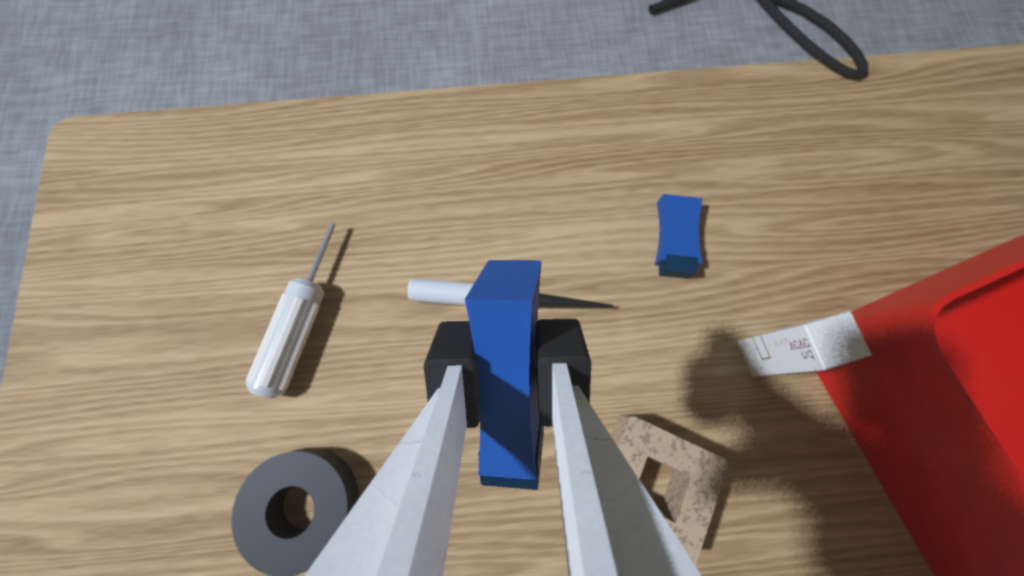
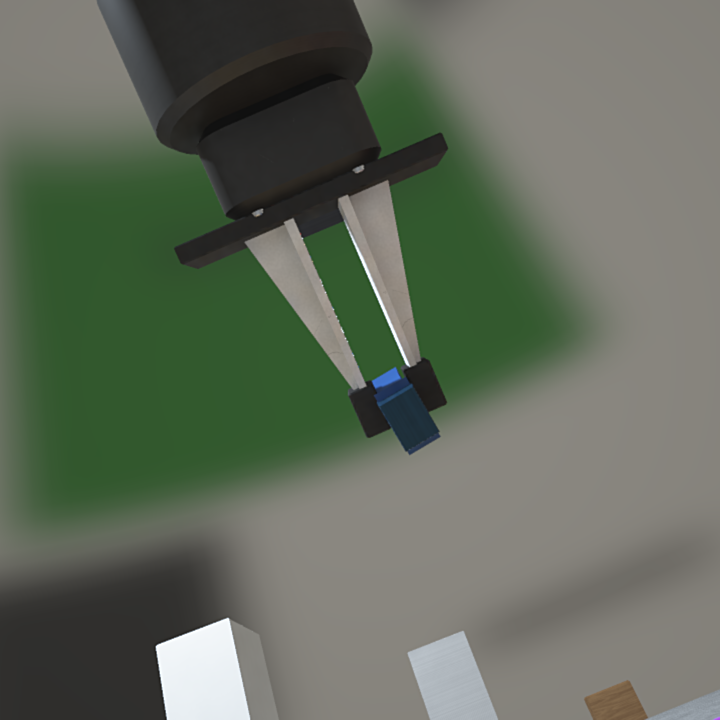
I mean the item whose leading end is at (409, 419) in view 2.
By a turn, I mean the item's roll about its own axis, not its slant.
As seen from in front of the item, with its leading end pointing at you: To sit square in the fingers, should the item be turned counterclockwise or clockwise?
Clockwise
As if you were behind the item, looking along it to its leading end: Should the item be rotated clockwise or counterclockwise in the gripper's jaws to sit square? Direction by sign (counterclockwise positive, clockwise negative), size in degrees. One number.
7
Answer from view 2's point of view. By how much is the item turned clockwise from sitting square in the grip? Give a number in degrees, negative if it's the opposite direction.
-7
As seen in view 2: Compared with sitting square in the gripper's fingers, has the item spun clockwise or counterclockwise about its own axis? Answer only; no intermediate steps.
Counterclockwise
